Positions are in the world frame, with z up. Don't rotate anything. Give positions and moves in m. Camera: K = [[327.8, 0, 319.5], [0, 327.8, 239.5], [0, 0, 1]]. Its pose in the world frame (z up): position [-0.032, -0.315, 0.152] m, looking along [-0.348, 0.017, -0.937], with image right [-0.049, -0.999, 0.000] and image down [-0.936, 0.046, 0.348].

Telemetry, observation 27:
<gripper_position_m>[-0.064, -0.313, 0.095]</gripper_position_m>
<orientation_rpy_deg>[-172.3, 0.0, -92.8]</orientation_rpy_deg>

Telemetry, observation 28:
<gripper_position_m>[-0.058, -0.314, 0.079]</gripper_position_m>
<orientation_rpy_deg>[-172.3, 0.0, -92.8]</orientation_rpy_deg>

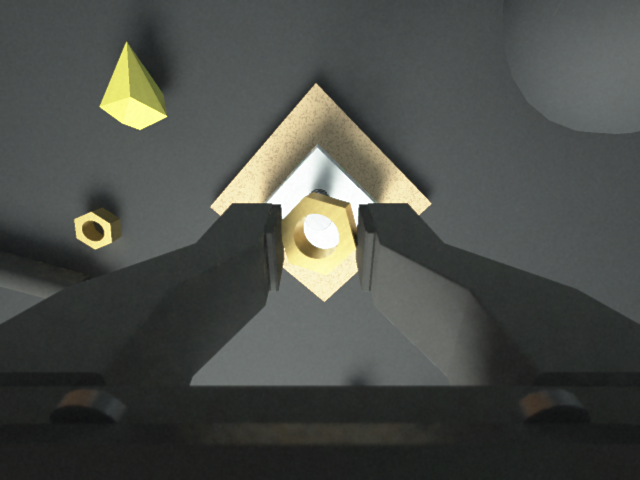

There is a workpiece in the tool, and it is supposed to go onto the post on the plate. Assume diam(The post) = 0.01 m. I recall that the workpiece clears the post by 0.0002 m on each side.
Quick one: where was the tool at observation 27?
[-0.064, -0.313, 0.095]
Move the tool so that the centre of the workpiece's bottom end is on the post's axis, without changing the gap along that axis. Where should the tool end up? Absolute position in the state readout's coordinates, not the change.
[-0.064, -0.312, 0.079]
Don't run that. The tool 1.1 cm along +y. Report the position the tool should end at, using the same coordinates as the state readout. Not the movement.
[-0.058, -0.303, 0.079]
